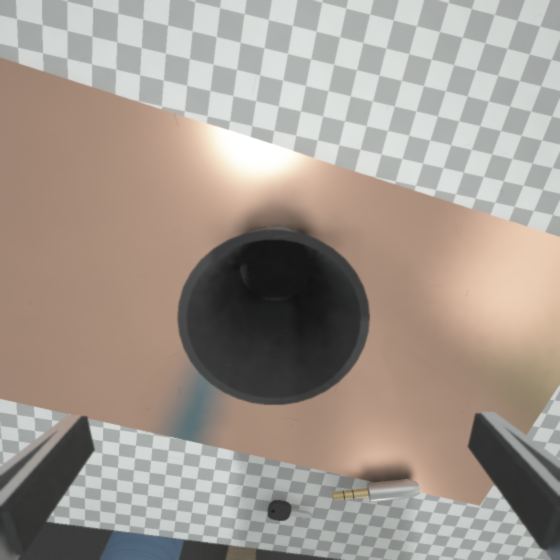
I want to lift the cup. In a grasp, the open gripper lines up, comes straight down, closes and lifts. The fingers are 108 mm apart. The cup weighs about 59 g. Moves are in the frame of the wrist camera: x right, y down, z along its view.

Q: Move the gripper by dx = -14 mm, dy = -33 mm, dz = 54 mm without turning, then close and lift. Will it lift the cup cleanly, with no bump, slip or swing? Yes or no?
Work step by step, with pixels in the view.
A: Open fingertips: [133, 301] and [368, 300]
Their height above the table: 63 mm
Way in: clear.
The fingers overlap it by 25 mm from their tips.
Width at the pads: 72 mm
Once gripped, the pads press on it head-on.
Weight: about 59 g
Center of mass: [274, 287], 1 mm horizontally from the middle of where it's gripped
The pads can hold that.
Answer: Yes
